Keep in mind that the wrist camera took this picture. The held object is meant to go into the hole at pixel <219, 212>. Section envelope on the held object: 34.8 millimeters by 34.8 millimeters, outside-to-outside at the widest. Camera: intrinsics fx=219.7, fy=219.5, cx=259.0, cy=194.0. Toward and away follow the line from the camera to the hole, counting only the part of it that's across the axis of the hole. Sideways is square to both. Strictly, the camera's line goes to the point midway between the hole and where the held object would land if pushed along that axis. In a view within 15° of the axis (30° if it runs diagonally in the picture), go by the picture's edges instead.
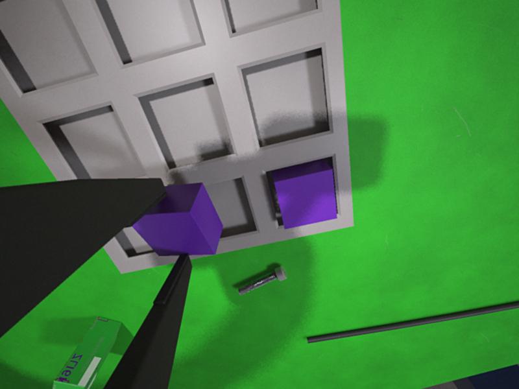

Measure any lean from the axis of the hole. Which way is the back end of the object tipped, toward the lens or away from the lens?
Away from the lens

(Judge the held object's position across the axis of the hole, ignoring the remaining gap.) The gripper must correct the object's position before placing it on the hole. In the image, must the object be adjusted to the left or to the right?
To the right

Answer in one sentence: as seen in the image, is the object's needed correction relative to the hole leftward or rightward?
Its needed correction is rightward.

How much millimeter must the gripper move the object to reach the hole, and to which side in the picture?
20.4 mm to the right

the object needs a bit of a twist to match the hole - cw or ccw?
ccw

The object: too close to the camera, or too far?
Too close

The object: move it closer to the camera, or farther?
Farther

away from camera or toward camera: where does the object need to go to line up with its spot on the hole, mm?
away from camera, 6.5 mm
